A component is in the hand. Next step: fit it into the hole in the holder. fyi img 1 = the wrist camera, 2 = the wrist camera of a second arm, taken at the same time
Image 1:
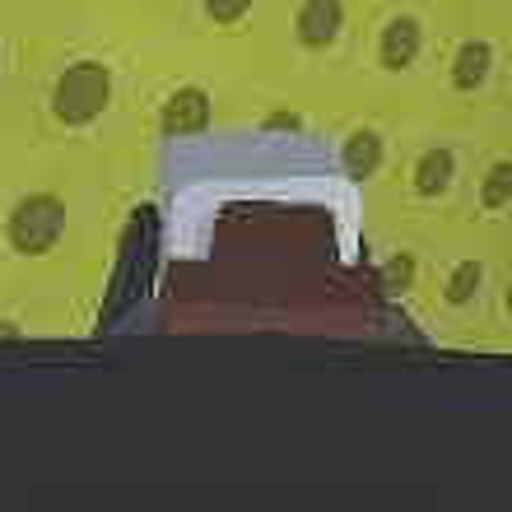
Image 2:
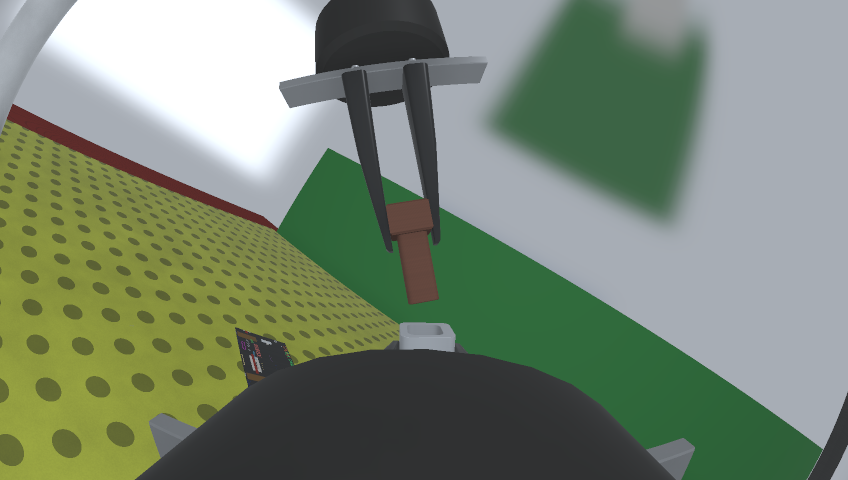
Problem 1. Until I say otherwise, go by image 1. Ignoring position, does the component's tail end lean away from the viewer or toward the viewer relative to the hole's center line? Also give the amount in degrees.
14 degrees toward
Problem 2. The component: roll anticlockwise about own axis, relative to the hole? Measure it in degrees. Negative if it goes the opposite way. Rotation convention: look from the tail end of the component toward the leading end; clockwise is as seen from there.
0
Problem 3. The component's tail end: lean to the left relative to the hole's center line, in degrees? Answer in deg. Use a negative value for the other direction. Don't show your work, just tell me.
7
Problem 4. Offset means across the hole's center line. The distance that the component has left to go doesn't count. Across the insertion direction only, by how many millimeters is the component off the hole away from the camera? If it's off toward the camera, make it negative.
-6.8 mm
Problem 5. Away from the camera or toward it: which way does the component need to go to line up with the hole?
away
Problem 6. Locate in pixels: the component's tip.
(274, 258)
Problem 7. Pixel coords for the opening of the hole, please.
(257, 261)
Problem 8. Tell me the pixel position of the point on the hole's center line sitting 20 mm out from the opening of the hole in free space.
(286, 335)
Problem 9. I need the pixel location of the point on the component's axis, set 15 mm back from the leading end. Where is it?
(273, 295)
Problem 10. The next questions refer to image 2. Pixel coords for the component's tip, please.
(423, 301)
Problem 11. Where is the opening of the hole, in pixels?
(424, 329)
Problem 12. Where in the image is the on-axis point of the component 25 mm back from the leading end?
(414, 253)
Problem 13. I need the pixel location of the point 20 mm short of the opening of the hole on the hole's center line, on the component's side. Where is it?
(426, 289)
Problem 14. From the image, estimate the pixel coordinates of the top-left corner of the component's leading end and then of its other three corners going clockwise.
(408, 303), (436, 298), (440, 299), (409, 305)
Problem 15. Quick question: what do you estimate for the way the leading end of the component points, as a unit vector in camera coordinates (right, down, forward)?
[0.18, 0.97, -0.13]
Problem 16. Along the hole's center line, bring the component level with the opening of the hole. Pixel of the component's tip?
(422, 325)
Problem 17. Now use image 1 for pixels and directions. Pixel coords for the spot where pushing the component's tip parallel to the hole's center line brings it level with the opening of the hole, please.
(256, 214)
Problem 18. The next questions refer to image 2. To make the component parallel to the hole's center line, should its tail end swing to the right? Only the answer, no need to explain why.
yes
